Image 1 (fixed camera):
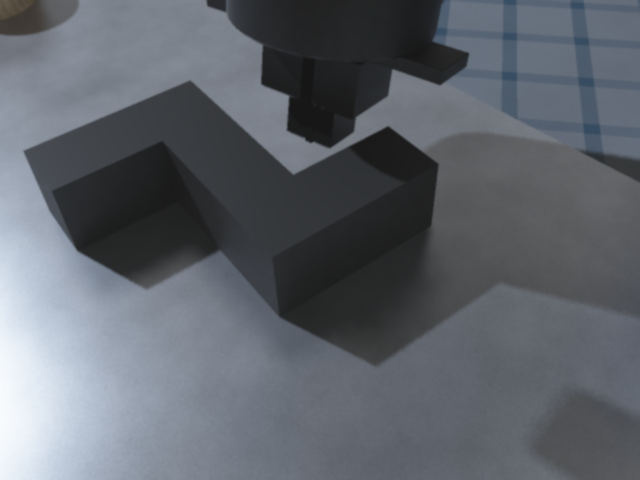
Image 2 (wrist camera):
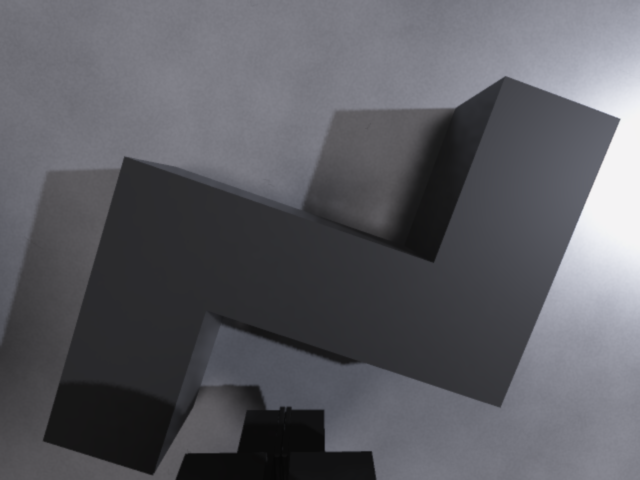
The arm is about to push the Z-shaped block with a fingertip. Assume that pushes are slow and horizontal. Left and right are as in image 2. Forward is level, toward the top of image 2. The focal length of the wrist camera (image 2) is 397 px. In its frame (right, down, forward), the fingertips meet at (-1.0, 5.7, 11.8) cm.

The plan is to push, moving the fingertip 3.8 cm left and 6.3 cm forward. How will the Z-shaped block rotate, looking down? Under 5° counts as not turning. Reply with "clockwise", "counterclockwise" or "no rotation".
clockwise

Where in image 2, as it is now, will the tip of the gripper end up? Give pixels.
(148, 217)

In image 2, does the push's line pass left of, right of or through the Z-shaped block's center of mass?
Left of it

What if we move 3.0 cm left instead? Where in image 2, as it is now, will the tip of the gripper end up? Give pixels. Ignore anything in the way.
(187, 432)

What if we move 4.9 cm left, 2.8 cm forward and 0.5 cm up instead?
(106, 346)

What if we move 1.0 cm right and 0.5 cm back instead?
(320, 448)
